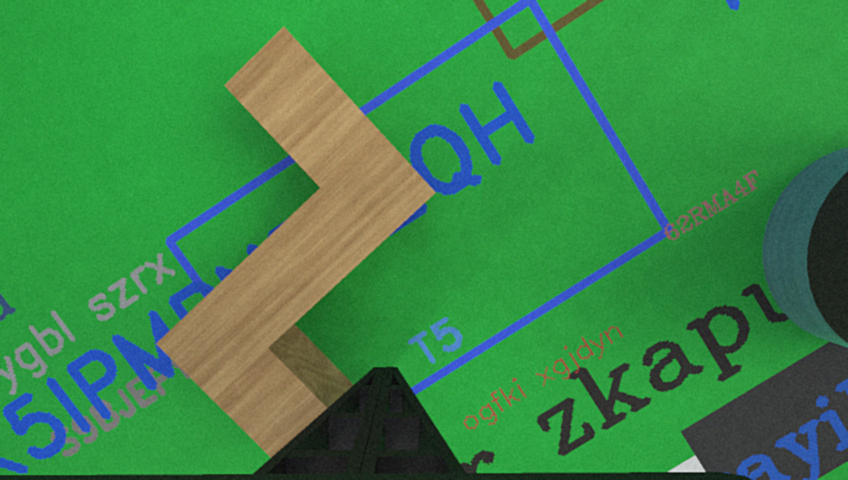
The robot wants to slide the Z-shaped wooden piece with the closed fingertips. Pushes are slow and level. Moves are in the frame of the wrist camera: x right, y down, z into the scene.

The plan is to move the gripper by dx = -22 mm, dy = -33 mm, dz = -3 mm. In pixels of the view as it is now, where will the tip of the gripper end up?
[301, 255]

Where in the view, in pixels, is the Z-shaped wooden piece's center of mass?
[305, 262]

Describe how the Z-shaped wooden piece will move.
It slides along with almost no turn.
